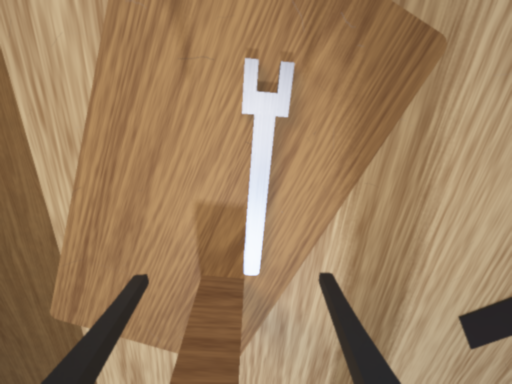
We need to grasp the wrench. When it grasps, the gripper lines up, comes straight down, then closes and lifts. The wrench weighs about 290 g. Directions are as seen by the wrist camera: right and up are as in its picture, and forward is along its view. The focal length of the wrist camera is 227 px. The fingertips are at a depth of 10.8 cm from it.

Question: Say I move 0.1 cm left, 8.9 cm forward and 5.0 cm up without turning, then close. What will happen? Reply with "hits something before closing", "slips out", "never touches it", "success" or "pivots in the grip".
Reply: never touches it

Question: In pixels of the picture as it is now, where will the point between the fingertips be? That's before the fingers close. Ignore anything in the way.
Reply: (242, 181)

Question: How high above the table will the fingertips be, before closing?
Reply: 1.3 cm
